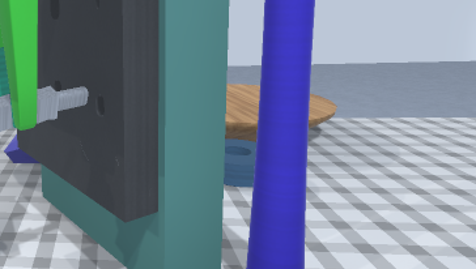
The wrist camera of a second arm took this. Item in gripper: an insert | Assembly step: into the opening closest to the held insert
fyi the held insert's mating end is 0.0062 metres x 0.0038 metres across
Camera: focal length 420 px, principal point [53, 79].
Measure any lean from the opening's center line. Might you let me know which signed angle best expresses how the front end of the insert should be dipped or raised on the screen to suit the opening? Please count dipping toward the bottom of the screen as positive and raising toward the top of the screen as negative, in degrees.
+3°
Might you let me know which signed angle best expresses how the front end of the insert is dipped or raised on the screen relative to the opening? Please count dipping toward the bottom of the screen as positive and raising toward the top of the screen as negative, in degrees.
-3°
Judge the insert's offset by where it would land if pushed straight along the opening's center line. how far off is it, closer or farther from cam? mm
farther, 2 mm
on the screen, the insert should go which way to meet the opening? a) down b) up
a
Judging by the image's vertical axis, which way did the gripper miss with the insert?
Up
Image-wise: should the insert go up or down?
Down
